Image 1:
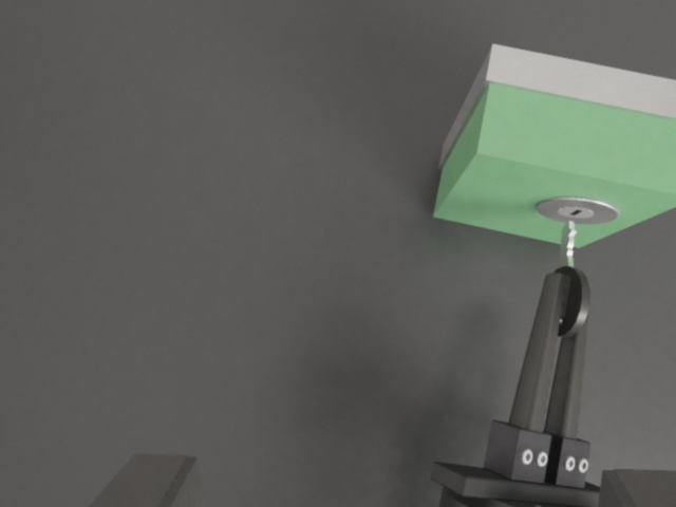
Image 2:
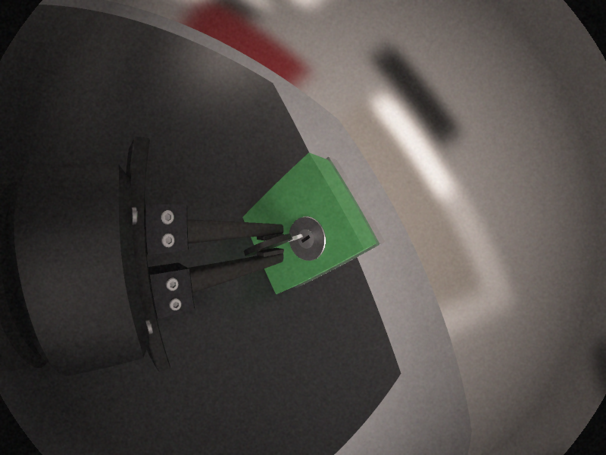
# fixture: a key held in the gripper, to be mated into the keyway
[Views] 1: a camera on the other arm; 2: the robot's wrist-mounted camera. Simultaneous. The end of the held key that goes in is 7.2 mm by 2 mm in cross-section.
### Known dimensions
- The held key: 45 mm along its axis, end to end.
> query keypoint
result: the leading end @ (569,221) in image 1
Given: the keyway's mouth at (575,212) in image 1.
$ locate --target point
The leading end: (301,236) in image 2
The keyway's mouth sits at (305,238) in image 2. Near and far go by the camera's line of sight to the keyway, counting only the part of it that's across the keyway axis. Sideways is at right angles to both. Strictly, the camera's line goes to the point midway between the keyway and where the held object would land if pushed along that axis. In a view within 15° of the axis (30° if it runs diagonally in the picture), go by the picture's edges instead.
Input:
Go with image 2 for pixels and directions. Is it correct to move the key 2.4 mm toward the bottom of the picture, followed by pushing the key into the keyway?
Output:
No. Tilt the key's rear end 4° toward the top of the picture, pivoting on its leading end. Twist it 9° counterclockwise, as seen from its rear end. Then make that move, and push it straight in.
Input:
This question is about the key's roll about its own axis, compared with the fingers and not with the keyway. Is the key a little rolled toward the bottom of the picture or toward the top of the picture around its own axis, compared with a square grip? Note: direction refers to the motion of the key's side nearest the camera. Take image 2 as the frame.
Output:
Up
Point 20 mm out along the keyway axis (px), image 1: (568,261)
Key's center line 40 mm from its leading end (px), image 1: (562,322)
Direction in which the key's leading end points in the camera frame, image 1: [0.15, -0.97, 0.18]
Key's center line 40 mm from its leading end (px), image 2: (257,248)
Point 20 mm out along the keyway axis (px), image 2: (286,242)
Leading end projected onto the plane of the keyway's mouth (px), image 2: (305,235)
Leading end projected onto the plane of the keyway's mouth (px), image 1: (571,210)
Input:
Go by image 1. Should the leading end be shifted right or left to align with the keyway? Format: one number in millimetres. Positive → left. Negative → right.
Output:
-1.6
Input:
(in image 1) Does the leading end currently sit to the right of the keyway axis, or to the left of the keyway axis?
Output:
Left
